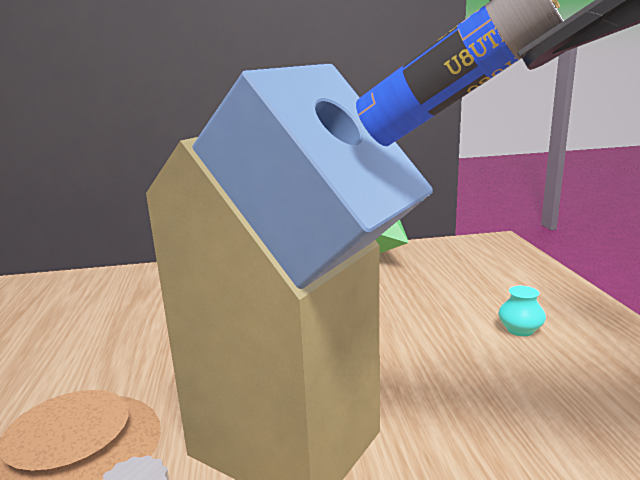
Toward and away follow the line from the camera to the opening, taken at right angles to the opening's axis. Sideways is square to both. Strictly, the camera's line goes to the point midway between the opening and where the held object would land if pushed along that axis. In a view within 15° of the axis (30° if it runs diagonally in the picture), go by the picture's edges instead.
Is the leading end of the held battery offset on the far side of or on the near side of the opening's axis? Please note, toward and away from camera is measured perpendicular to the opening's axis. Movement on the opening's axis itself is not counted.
Near side

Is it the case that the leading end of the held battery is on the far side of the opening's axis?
No

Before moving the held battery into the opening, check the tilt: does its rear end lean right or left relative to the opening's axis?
Right

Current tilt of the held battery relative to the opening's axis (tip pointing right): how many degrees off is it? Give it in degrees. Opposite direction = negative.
-11

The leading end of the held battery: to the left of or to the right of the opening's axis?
Right

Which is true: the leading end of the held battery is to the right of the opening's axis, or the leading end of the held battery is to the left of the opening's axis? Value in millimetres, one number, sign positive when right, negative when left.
10.0
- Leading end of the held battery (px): x=372, y=123
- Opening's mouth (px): x=339, y=121
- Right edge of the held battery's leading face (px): x=388, y=145
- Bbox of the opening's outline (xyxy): [316, 99, 361, 143]
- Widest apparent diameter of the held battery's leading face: 56 px
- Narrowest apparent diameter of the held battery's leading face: 19 px
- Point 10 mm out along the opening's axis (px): x=355, y=104
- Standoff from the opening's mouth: 12.3 mm
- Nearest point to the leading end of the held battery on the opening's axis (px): x=358, y=99
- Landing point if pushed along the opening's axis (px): x=352, y=144
